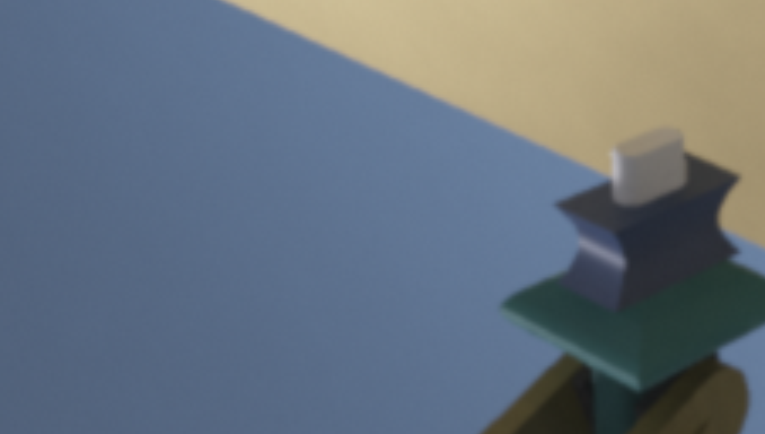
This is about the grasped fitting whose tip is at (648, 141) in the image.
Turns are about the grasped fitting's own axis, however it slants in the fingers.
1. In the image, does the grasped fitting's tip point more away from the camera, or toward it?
Toward
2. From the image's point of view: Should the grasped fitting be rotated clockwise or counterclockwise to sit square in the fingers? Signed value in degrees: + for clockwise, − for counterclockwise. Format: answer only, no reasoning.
-5
